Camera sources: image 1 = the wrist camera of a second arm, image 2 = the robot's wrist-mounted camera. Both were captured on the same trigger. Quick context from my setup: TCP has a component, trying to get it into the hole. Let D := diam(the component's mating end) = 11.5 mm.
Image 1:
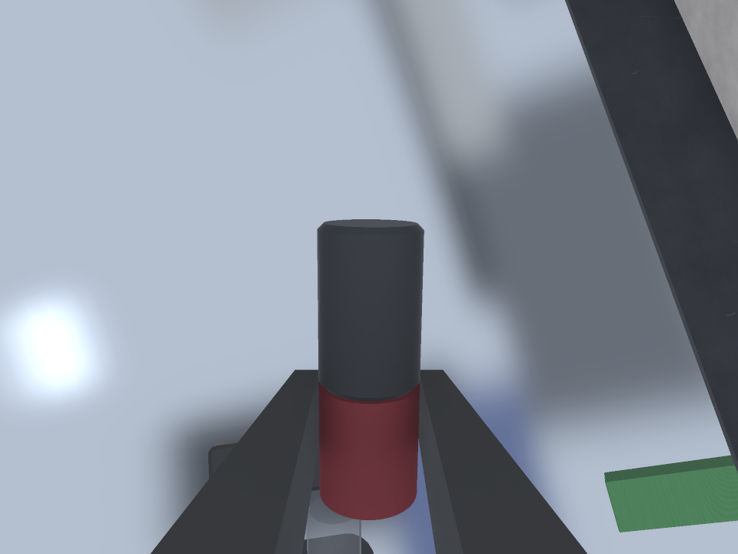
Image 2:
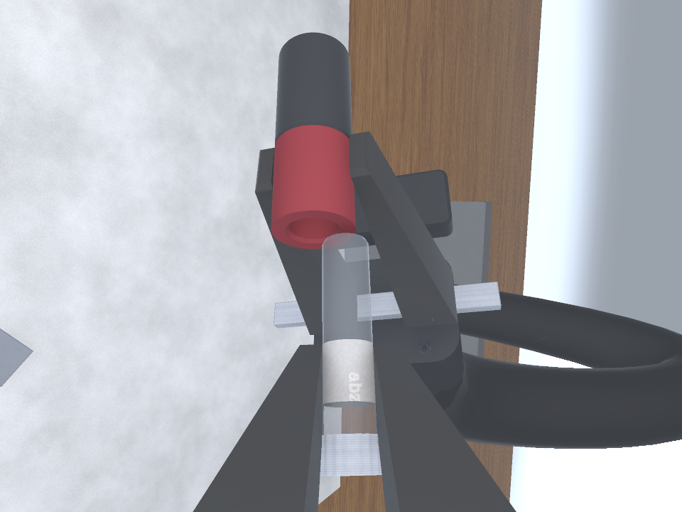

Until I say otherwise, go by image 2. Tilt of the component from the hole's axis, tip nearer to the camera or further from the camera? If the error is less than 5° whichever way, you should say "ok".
ok
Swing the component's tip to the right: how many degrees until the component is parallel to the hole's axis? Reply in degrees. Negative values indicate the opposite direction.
0.0
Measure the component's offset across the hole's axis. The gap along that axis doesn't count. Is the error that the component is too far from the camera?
Yes
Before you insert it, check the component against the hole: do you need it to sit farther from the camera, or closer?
Closer
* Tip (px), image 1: [334, 508]
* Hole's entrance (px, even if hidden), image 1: [368, 489]
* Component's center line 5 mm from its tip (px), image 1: [334, 530]
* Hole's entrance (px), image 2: [313, 231]
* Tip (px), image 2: [345, 242]
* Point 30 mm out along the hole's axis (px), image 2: [312, 352]
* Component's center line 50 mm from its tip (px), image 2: [350, 461]
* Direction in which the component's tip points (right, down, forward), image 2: [-0.02, -0.92, 0.40]
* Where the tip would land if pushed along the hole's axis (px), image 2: [344, 233]
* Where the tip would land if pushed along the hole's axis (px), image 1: [333, 498]
